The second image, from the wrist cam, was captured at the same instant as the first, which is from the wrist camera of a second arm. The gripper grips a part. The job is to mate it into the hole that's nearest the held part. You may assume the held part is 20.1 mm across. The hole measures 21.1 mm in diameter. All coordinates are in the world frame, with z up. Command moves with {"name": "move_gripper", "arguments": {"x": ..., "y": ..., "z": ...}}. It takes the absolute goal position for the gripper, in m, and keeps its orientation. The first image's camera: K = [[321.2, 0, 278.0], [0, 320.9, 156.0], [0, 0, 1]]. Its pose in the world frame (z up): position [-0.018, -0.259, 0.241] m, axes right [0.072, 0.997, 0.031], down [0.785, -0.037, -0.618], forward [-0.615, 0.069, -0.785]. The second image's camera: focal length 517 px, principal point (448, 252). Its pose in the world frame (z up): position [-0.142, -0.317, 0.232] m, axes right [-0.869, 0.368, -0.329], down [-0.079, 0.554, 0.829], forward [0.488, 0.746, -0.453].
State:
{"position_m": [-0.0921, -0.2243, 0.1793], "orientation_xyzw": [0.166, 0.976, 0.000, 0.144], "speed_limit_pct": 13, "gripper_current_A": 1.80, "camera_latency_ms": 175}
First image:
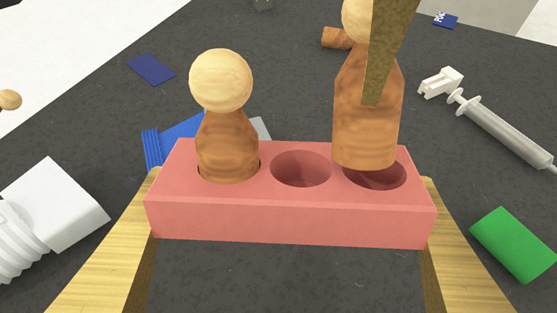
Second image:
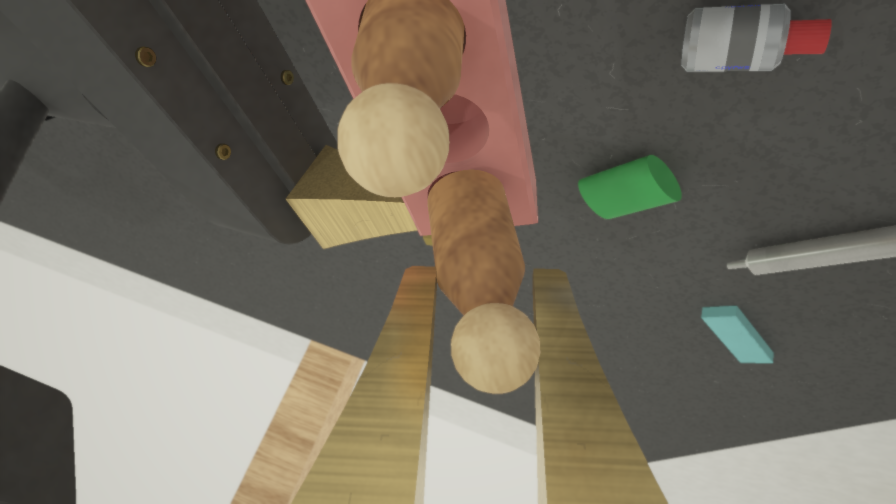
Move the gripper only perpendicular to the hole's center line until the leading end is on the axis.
{"name": "move_gripper", "arguments": {"x": -0.0907, "y": -0.2203, "z": 0.1797}}
